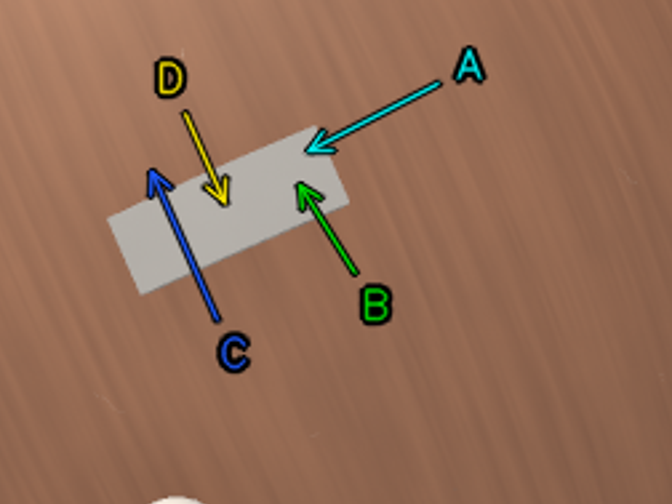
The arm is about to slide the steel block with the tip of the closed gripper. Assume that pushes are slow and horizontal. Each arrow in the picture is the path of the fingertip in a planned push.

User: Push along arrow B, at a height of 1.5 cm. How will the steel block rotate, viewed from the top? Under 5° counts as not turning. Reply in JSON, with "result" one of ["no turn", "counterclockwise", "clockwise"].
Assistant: {"result": "counterclockwise"}
